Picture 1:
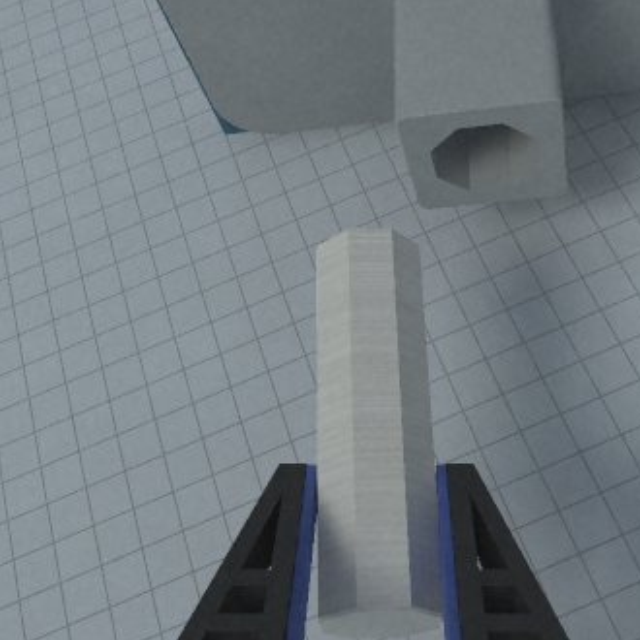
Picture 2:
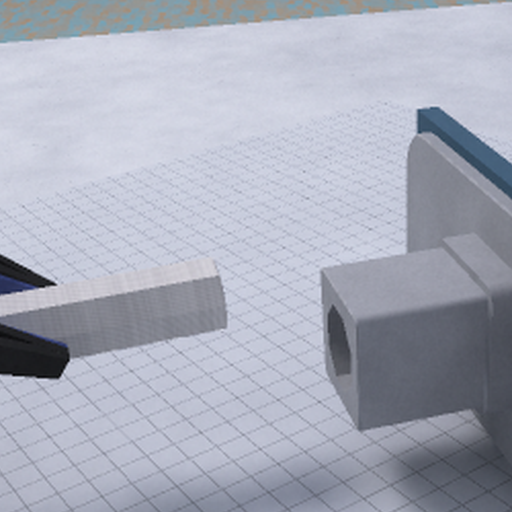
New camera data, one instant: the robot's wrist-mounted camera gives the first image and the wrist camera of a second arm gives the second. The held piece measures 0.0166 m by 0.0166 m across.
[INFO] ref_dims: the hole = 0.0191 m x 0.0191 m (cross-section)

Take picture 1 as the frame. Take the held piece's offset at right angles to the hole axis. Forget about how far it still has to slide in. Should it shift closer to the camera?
No

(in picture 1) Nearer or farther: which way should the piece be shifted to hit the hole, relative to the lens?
Farther

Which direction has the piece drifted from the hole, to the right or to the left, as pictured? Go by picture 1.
It has drifted to the left.

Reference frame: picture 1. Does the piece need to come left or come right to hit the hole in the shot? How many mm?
Right, 20.8 mm

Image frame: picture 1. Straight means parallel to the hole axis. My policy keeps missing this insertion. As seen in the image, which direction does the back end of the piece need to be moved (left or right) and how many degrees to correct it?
Left, 2 degrees

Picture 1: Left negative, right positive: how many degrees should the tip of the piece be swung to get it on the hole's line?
2°
